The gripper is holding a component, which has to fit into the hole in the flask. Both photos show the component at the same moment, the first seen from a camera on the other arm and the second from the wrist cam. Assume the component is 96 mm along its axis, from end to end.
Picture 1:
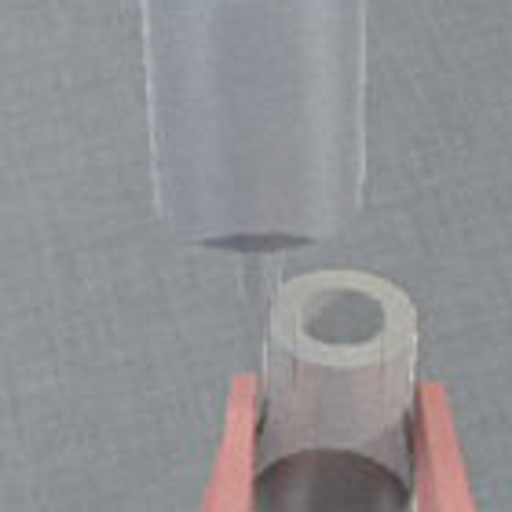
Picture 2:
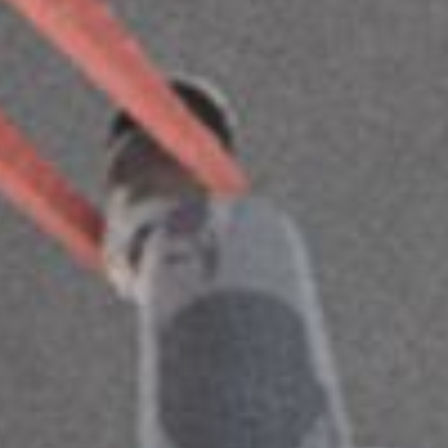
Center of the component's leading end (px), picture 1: (260, 298)
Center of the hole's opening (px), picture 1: (341, 316)
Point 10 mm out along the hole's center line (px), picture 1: (346, 228)
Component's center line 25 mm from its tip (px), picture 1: (255, 64)
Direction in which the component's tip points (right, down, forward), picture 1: [0.01, 0.89, 0.46]
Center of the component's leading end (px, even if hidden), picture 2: (219, 228)
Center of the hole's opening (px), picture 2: (161, 254)
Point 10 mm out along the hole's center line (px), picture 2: (159, 289)
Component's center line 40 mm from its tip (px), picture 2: (238, 388)
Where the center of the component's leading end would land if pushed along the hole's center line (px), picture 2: (219, 227)
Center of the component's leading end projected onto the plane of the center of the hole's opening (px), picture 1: (260, 300)
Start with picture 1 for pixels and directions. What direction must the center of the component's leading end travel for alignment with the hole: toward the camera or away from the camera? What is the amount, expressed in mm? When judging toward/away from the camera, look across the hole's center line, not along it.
Toward, 2 mm
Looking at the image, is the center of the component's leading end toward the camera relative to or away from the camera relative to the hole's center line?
Away
